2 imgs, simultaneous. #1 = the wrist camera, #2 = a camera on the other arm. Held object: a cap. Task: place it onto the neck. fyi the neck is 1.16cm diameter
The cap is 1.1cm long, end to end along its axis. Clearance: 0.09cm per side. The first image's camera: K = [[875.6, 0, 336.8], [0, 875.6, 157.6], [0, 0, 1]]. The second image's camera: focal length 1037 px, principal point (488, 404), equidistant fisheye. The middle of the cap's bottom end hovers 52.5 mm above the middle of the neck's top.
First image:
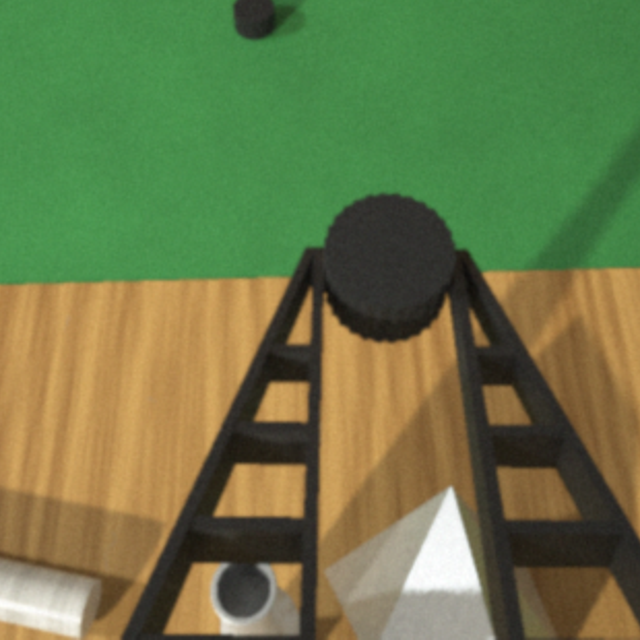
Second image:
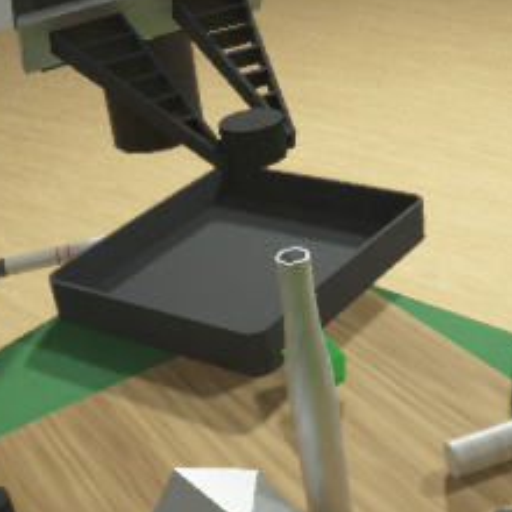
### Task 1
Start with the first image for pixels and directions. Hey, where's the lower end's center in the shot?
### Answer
(385, 285)
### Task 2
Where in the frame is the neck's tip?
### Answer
(243, 588)
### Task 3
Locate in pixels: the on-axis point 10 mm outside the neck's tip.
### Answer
(239, 578)
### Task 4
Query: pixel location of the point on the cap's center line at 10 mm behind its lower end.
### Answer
(389, 253)
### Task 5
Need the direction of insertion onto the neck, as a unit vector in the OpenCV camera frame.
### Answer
[-0.01, 0.57, 0.82]
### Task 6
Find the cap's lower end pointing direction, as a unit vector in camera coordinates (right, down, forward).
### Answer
[-0.01, 0.57, 0.82]
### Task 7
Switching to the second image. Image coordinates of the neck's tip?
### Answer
(292, 255)
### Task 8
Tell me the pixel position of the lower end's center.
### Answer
(255, 157)
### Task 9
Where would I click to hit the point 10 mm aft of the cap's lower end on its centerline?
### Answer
(251, 123)
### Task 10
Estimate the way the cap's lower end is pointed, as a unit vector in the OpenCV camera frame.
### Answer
[0.02, 0.80, 0.59]
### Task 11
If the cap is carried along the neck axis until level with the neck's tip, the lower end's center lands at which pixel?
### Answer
(278, 317)
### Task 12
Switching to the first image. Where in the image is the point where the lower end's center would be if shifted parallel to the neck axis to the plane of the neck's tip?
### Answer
(369, 406)
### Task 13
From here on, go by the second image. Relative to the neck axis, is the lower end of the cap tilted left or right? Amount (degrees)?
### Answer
0°
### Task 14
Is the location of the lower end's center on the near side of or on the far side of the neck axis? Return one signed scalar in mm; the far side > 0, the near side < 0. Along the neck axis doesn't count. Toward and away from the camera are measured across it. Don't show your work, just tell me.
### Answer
-38.9
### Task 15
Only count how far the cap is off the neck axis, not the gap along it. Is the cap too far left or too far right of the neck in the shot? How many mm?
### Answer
Left, 7.1 mm
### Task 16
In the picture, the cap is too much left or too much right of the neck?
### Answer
Too much left
